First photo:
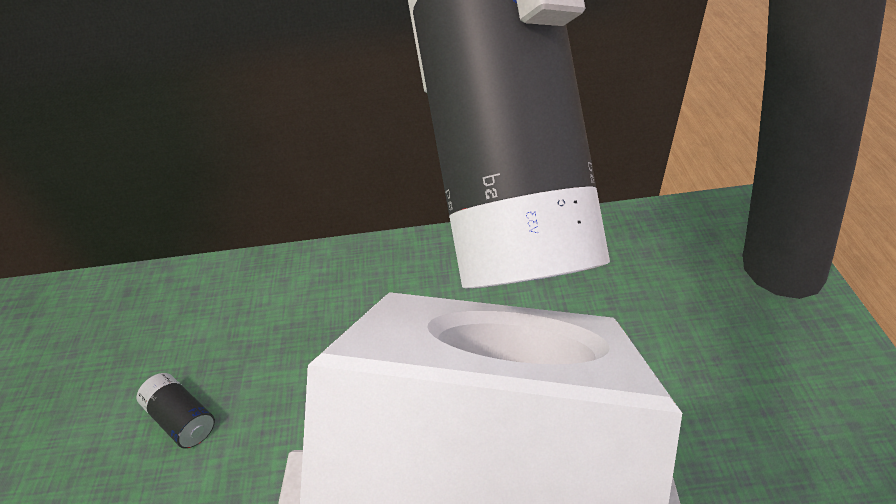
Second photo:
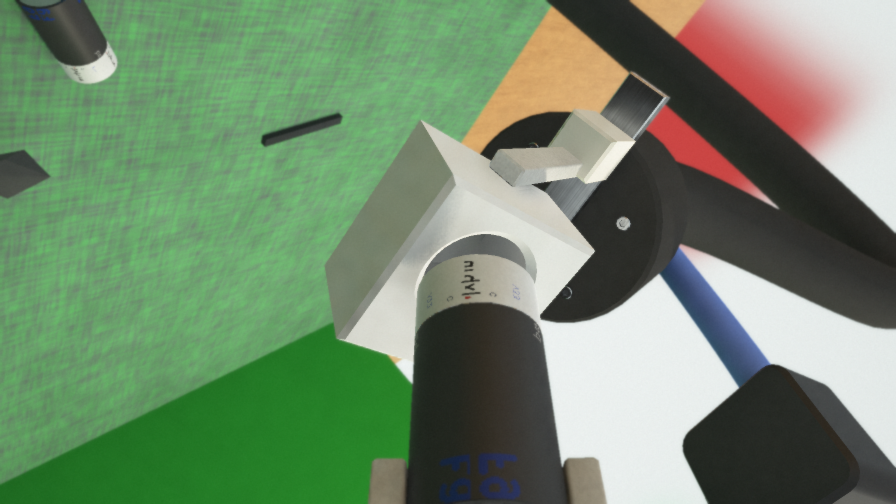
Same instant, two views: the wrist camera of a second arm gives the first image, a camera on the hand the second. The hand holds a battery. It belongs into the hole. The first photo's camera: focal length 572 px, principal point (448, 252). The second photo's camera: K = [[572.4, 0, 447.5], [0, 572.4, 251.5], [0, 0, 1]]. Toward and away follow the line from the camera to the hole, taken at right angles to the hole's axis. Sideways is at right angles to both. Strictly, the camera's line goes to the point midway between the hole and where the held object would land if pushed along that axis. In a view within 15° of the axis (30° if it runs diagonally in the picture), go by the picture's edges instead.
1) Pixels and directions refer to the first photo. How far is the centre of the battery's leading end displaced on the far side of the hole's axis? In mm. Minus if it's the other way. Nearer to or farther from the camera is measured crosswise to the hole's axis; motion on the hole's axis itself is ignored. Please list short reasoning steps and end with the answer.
The first photo: tip at (534, 276), hole at (517, 333)
The second photo: tip at (476, 295), hole at (477, 285)
Let g be the gap along the axis, d the offset away from the first photo's camera, and s the offset to the right in the first photo
s ≈ 2.0 mm
In the first photo it looks 10.4 mm out along the axis: 0.97 g + 0.26 d = 10.4
In the second photo it looks 1.8 mm out along the axis: 0.67 g - 0.64 d - 0.37 s = 1.8
Solving: g = 9.2 mm, d = 5.7 mm
So: +5.7
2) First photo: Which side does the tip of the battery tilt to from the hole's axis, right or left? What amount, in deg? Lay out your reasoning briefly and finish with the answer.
Tip at (534, 276)
30 mm back along its center line: (504, 109)
If it were straight, that would be at (554, 102)
The difference has a component of 49.3 px left
At about 5.81 px/mm, that's 49.3 / 5.81 = 8.5 mm
Its back end leans asin(8.5 / 30) = 16° that way, so its tip points right
So: 16° right
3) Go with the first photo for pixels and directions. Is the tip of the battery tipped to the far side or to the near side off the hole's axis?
Near side
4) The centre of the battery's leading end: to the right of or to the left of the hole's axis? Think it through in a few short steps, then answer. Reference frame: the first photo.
Tip at (534, 276), hole at (517, 333)
Gap along the axis ≈ 9.2 mm
Pushed straight in, it lands at (529, 326)
Its miss has a component of 11.4 px right
Scale that way ≈ 5.81 px/mm
Offset = 11.4 / 5.81 = 2.0 mm
So: Right
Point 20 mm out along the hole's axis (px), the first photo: (529, 216)
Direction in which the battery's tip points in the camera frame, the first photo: [0.18, 0.98, -0.02]
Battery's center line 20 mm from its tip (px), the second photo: (479, 372)
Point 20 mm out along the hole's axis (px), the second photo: (505, 342)
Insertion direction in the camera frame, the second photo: [-0.26, -0.56, 0.79]
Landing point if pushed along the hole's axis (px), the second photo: (464, 270)
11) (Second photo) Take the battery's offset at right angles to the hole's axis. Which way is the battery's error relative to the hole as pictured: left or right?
Left
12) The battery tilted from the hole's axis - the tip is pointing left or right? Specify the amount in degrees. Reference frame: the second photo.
17° right
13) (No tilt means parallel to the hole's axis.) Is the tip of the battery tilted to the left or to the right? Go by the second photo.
The tip is tilted to the right.
